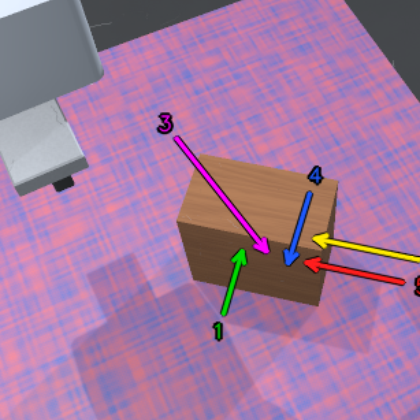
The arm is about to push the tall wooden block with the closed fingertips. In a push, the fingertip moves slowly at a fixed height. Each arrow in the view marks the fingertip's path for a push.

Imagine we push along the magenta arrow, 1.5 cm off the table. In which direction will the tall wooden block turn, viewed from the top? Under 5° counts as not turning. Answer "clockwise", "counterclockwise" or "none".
counterclockwise
